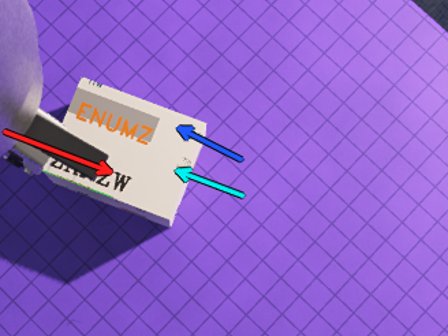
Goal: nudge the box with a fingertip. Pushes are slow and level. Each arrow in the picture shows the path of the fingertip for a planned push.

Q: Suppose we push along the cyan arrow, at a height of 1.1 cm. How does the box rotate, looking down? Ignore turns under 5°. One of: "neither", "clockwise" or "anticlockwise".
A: neither
